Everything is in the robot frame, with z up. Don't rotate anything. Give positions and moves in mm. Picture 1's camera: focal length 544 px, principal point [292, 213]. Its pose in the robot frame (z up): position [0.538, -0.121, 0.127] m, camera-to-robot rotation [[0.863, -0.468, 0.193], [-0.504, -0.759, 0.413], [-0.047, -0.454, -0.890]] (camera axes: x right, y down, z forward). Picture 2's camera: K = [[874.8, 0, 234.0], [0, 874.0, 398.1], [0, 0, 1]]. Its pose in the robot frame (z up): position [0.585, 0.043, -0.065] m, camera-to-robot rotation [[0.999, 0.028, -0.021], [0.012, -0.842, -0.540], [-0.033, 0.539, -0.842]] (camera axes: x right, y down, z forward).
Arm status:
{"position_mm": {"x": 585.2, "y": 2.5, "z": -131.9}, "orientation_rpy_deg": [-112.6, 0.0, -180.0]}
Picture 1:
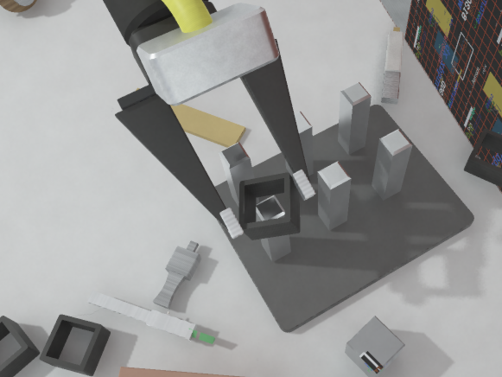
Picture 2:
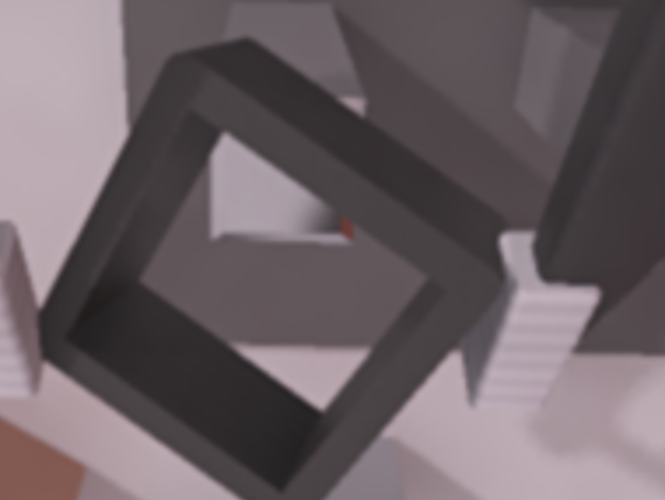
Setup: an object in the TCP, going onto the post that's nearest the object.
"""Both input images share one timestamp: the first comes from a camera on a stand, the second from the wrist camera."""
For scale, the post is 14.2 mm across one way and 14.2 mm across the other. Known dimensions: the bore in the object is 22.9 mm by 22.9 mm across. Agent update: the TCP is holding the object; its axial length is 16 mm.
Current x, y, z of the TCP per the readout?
{"x": 585.2, "y": 2.5, "z": -131.9}
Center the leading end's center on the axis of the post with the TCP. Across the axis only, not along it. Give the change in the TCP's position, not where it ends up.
{"x": -0.7, "y": 6.3, "z": 0.0}
